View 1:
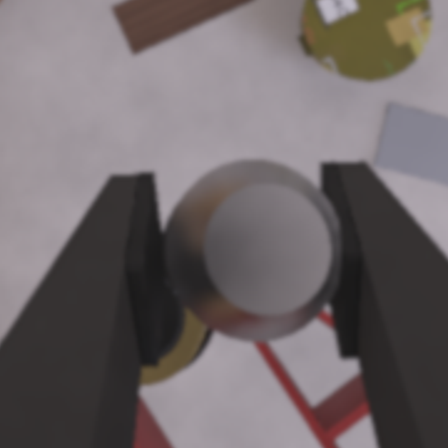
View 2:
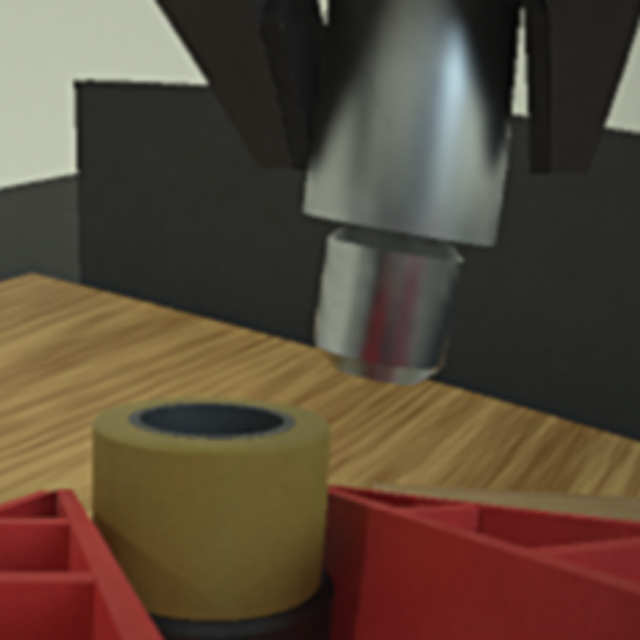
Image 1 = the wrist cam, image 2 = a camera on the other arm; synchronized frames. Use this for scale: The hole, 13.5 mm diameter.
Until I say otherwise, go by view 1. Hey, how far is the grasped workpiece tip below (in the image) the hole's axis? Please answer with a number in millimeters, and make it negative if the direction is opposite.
-11
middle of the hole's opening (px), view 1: (139, 315)
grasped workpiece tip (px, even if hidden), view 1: (214, 247)
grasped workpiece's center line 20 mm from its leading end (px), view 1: (230, 247)
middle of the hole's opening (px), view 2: (212, 419)
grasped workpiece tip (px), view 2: (374, 371)
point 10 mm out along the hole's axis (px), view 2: (214, 310)
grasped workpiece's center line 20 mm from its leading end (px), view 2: (407, 164)
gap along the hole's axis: 4 mm
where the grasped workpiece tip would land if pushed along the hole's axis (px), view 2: (372, 410)
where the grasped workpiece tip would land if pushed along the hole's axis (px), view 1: (215, 247)

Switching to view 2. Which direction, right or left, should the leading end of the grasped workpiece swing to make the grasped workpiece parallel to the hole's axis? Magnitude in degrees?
8° right

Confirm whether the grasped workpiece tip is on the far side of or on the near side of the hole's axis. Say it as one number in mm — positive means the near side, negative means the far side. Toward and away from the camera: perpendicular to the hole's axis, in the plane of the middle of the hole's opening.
-7
